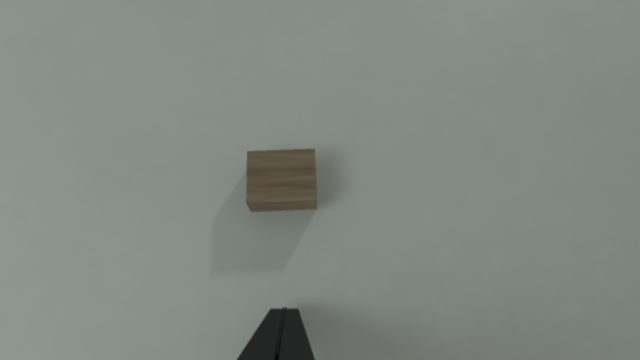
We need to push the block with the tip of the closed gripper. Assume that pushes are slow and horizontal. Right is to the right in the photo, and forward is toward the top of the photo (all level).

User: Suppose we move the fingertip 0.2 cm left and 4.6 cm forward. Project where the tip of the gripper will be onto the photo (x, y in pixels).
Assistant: (282, 200)

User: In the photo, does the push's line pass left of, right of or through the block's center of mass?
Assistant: Through it

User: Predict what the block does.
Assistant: It slides along with almost no turn.
